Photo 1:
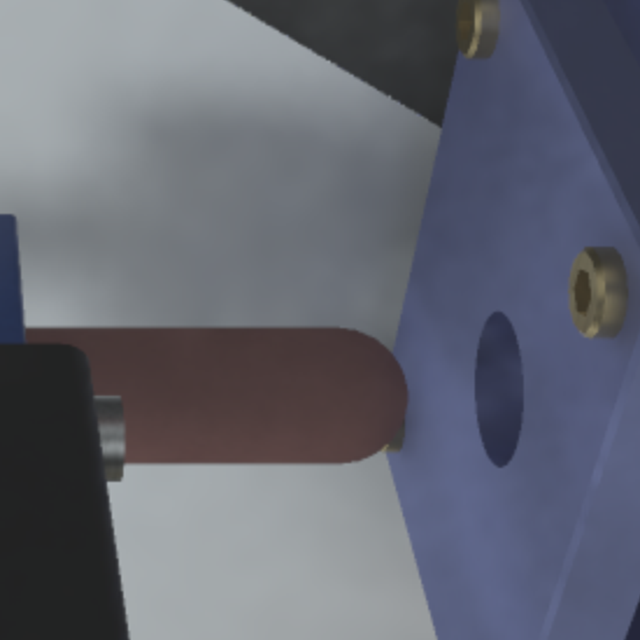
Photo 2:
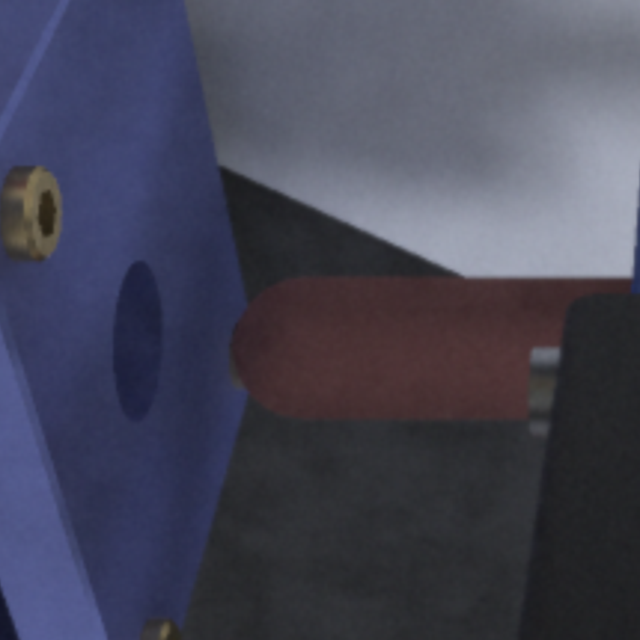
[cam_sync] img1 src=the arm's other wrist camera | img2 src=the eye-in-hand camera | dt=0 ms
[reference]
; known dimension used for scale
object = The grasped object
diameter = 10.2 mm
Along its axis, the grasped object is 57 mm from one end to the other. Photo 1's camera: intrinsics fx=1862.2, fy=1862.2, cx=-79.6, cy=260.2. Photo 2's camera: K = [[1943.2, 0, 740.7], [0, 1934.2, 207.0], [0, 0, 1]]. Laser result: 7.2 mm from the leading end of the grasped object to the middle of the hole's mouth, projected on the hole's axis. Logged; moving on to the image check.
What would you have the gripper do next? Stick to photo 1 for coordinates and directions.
It's lined up and straight, so push it straight in.
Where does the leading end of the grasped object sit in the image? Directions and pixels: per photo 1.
(404, 395)
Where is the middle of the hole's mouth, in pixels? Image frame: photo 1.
(498, 389)
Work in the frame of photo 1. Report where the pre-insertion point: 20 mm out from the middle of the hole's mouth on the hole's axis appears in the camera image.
(232, 387)
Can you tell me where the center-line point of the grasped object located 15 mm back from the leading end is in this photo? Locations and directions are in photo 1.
(204, 395)
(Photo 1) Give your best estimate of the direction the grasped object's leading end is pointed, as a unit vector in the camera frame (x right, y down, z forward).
[1.00, 0.00, 0.00]
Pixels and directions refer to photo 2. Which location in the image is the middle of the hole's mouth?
(138, 341)
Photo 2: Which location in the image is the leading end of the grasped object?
(236, 347)
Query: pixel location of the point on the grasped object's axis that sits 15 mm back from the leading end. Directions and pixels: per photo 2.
(445, 347)
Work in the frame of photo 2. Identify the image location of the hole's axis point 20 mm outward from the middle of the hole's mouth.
(416, 342)
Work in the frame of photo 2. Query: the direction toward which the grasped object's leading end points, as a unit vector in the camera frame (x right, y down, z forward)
[-1.00, 0.00, 0.00]
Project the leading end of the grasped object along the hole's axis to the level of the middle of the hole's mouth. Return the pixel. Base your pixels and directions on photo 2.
(136, 347)
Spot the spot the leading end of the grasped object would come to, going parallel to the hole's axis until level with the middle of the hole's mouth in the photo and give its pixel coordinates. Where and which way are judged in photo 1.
(500, 396)
